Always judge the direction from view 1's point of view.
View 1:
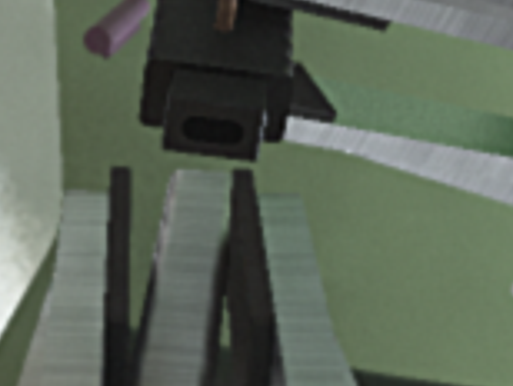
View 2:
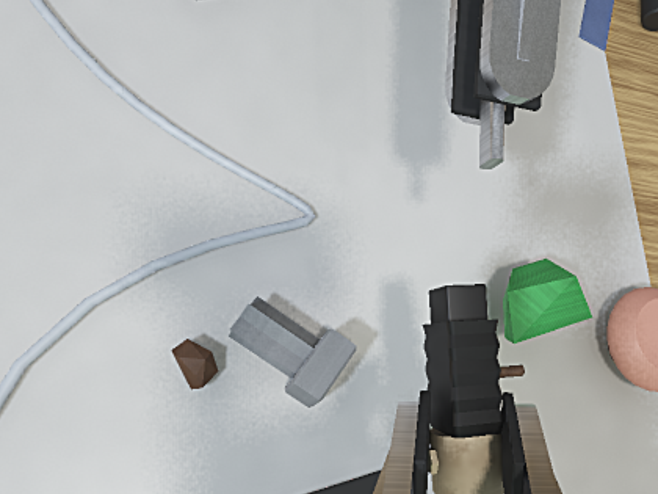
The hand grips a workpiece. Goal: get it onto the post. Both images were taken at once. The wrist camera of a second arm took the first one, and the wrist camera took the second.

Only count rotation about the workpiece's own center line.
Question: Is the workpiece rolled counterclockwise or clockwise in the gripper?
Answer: Counterclockwise
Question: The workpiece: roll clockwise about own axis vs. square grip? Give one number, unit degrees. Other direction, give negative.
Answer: -17
